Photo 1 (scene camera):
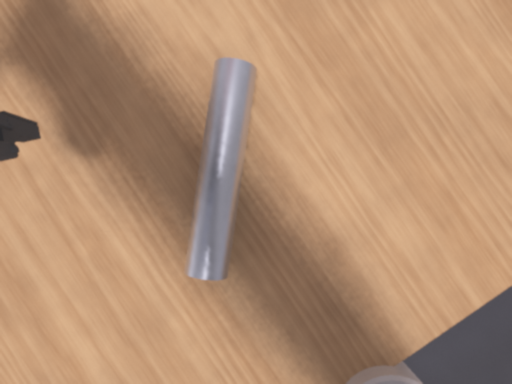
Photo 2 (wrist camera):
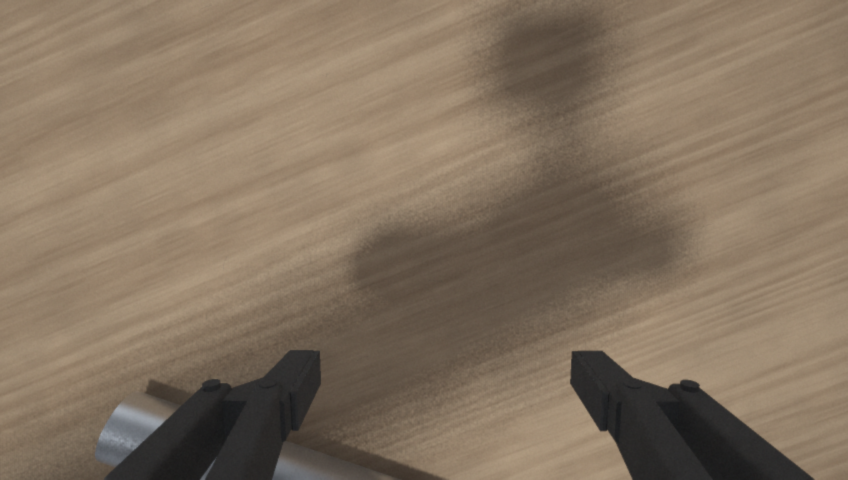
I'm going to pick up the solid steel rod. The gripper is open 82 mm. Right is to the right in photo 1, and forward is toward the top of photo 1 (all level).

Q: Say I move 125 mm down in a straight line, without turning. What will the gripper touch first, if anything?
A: The table
